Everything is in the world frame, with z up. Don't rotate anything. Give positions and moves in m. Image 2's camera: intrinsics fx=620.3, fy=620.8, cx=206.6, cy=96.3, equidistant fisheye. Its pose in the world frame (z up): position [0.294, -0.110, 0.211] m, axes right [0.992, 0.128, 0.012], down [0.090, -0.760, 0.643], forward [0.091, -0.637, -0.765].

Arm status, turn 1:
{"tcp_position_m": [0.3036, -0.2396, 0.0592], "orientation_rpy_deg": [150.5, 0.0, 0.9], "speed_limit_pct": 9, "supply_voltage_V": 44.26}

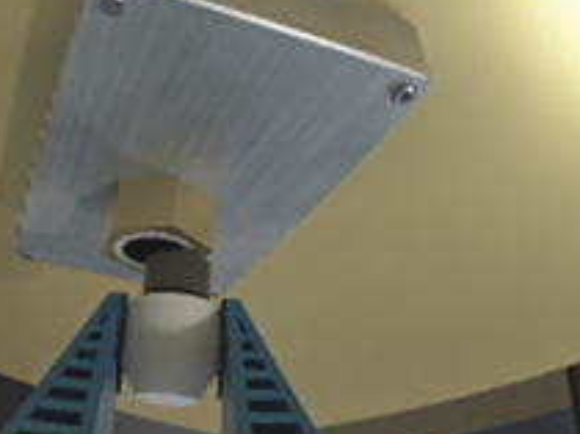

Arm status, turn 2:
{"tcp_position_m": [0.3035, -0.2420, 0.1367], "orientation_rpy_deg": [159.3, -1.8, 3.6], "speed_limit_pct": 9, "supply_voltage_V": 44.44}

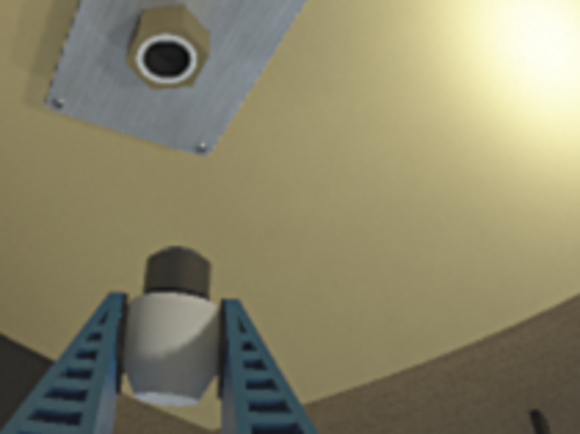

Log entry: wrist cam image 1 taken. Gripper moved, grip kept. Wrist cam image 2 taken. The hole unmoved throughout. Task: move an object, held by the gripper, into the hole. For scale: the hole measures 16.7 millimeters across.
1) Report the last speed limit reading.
9%
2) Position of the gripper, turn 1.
[0.3036, -0.2396, 0.0592]
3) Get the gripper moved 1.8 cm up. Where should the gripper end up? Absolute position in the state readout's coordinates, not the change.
[0.3035, -0.2420, 0.1547]
